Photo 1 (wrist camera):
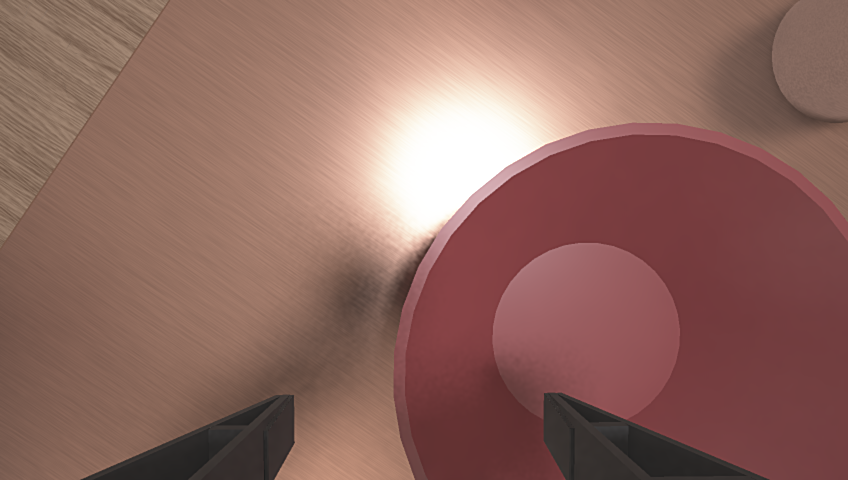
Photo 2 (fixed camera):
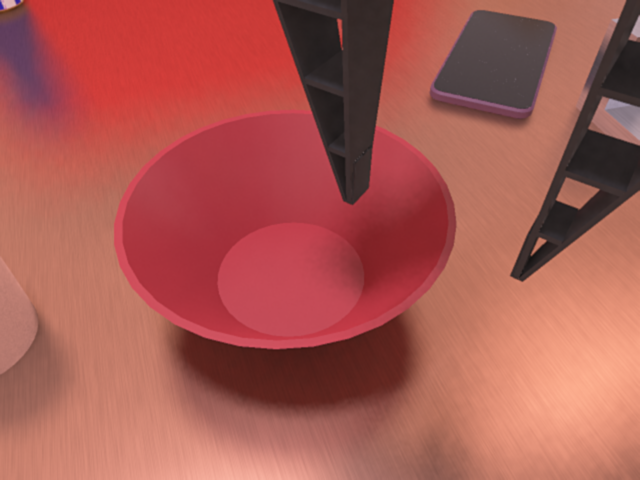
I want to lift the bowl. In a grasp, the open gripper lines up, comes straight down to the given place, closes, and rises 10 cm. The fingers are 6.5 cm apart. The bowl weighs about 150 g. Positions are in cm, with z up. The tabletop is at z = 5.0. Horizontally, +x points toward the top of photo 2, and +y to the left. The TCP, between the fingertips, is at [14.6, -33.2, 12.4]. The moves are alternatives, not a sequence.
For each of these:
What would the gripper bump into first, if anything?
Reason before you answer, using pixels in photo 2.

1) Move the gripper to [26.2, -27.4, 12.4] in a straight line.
Path of the gripper's tip: [433, 228] to [292, 74]
Height above the table: 7.4 cm to 7.4 cm
Nothing is in the way.
Answer: Nothing

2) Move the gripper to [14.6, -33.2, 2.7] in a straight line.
Path of the gripper's tip: [433, 228] to [404, 359]
Height above the table: 7.4 cm to -2.3 cm
After 7.2 cm, a finger hits the bowl at [358, 292].
Answer: The bowl

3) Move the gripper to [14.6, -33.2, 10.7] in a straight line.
Path of the gripper's tip: [433, 228] to [426, 258]
Height above the table: 7.4 cm to 5.7 cm
Nothing is in the way.
Answer: Nothing
